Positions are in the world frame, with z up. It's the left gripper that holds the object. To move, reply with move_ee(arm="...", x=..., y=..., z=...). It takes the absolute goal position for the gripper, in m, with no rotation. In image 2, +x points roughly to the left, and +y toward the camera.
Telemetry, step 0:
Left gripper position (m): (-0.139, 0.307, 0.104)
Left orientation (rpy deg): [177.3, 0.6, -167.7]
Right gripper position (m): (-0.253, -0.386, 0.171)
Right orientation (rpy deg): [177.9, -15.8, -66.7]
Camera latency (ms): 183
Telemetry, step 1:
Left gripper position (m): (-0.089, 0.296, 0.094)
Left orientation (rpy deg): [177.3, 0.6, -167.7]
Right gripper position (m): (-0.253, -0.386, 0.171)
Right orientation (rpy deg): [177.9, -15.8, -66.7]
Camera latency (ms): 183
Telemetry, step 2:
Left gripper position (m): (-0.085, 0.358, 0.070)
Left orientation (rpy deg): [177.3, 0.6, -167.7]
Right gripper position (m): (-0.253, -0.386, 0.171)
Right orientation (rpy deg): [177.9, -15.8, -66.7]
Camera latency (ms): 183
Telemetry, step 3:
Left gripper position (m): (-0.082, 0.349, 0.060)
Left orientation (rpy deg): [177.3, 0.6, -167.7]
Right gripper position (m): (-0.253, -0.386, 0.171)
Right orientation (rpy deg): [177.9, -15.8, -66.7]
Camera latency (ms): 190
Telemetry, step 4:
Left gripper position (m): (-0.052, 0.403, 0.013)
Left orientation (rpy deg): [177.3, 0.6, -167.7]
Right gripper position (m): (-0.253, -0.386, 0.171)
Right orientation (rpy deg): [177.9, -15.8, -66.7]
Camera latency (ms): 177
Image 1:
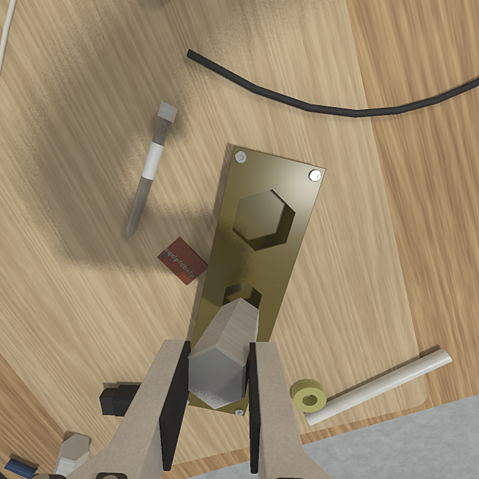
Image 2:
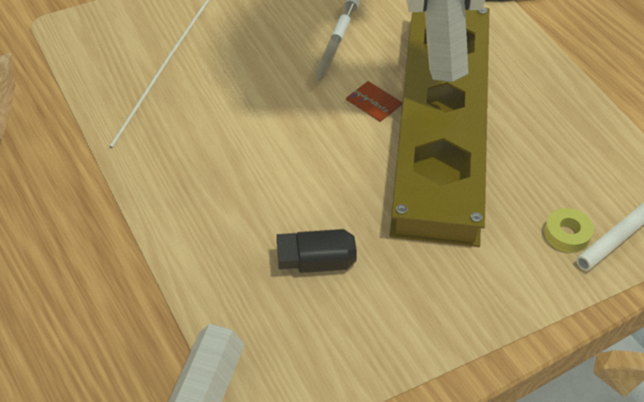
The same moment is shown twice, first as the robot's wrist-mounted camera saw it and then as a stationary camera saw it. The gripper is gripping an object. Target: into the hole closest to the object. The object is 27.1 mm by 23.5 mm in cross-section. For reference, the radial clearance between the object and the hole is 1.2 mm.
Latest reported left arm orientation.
[177.3, 0.6, -167.7]

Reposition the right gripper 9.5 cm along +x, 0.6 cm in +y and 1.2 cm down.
move_ee(arm="right", x=-0.158, y=-0.380, z=0.159)

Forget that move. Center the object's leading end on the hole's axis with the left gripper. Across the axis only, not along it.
move_ee(arm="left", x=-0.053, y=0.404, z=0.013)
